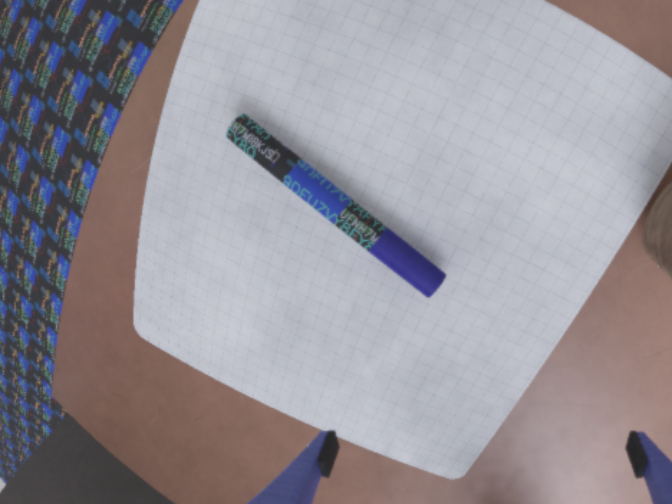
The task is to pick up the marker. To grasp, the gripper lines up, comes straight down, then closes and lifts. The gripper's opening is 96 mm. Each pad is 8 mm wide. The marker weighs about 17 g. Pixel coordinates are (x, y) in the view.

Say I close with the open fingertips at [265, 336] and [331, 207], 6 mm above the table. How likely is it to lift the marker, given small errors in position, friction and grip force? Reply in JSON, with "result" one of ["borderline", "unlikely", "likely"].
{"result": "unlikely"}
